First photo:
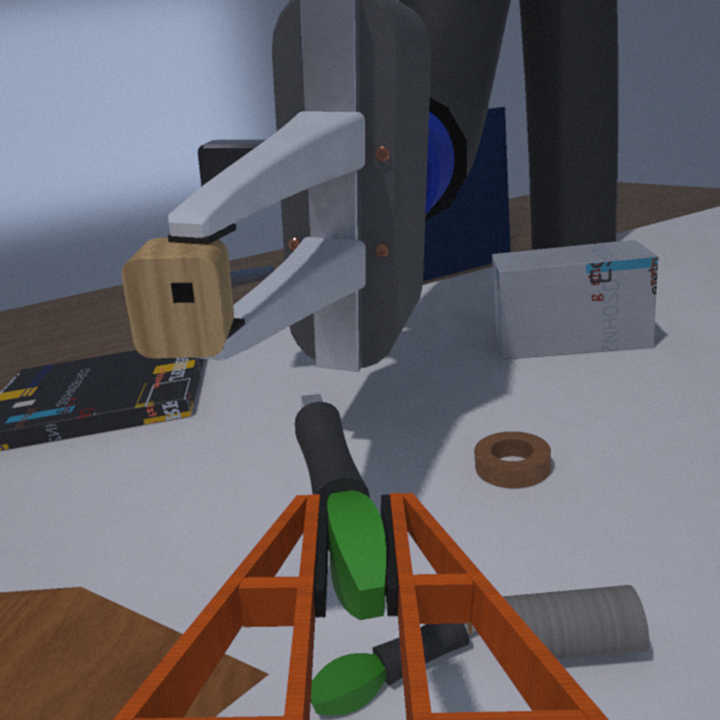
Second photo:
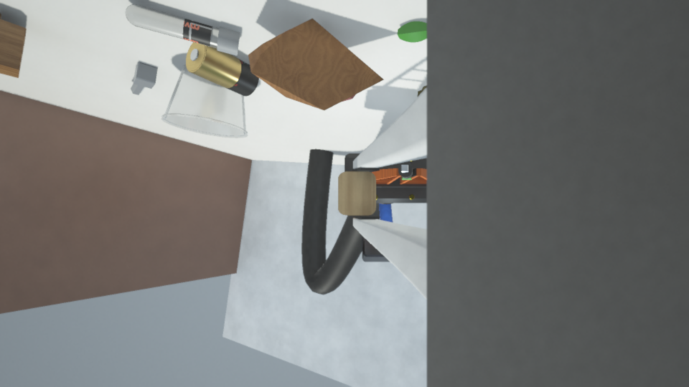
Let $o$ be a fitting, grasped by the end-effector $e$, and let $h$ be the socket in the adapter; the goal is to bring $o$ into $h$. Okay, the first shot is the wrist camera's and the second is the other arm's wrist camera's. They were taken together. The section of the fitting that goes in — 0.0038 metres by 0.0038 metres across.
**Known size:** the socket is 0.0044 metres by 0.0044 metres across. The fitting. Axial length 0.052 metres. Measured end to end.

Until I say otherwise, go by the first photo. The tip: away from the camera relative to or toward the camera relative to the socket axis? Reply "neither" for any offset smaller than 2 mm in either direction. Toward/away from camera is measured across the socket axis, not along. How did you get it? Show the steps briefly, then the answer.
Tip at (311, 402), socket at (182, 292)
Gap along the axis ≈ 14.3 mm
Pushed straight in, it lands at (311, 370)
Its miss has a component of 43.7 px away from the camera
Scale that way ≈ 4.39 px/mm
Offset = 43.7 / 4.39 = 10.0 mm
So: Away
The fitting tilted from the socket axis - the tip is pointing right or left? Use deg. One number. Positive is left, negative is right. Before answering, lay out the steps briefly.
Tip at (311, 402)
50 mm back along its center line: (369, 593)
If it were straight, that would be at (307, 599)
The difference has a component of 58.3 px right
At about 7.83 px/mm, that's 58.3 / 7.83 = 7.4 mm
Its tail end leans asin(7.4 / 50) = 9° that way, so its tip points left
So: 9
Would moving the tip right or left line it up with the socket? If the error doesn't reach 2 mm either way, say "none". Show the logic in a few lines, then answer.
Tip at (311, 402), socket at (182, 292)
Gap along the axis ≈ 14.3 mm
Pushed straight in, it lands at (311, 370)
Its miss has a component of 144.0 px right
Scale that way ≈ 4.86 px/mm
Offset = 144.0 / 4.86 = 29.6 mm
So: Left
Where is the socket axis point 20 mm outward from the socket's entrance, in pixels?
(160, 330)
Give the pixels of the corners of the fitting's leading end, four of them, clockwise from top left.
(300, 395), (320, 393), (321, 410), (301, 412)
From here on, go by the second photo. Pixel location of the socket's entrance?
(361, 199)
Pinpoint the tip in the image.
(404, 168)
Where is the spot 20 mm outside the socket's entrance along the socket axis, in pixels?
(361, 199)
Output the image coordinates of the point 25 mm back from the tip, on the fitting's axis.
(406, 170)
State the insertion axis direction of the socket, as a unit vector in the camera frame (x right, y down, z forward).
[-0.06, 0.00, -1.00]
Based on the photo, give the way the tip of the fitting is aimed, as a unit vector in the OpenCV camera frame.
[-0.22, 0.01, -0.98]
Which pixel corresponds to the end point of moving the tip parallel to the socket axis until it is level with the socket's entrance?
(407, 165)
